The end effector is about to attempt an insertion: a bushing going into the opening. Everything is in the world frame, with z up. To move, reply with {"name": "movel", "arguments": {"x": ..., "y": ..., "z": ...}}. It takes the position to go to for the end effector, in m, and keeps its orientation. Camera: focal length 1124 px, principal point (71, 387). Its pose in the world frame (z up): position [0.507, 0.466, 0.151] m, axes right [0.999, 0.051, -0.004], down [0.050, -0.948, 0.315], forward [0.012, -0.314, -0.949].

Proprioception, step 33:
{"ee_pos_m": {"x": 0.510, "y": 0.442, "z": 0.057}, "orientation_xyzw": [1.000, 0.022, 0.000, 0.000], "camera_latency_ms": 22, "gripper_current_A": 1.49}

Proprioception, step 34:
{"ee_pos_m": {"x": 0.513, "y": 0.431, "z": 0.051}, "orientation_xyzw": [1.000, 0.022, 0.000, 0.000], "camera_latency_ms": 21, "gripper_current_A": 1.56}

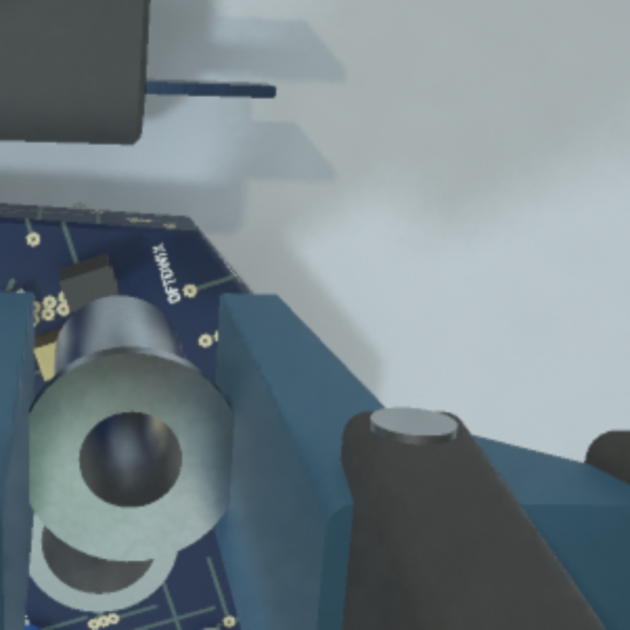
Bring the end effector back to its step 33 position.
{"name": "movel", "arguments": {"x": 0.510, "y": 0.442, "z": 0.057}}
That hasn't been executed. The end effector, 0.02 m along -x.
{"name": "movel", "arguments": {"x": 0.493, "y": 0.431, "z": 0.051}}
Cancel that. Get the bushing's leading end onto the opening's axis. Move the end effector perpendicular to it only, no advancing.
{"name": "movel", "arguments": {"x": 0.513, "y": 0.405, "z": 0.051}}
